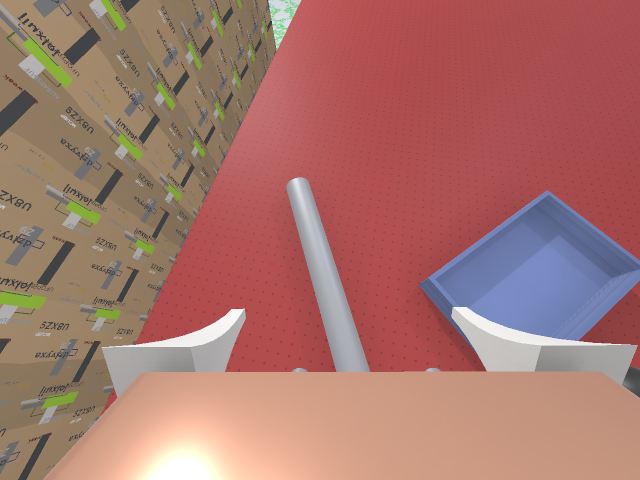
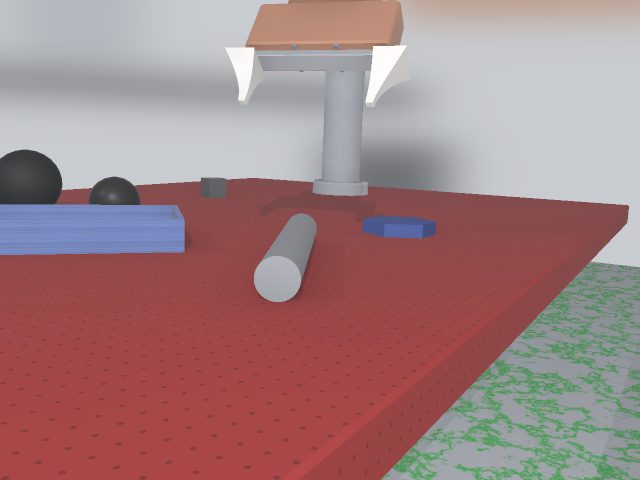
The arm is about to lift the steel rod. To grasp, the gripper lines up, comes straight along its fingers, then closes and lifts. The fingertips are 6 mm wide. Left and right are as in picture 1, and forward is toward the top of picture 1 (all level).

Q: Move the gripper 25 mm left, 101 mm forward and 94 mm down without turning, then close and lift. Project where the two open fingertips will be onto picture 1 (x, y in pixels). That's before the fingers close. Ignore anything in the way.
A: (262, 220) and (357, 219)

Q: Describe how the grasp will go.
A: It slips out of the fingers as they lift.
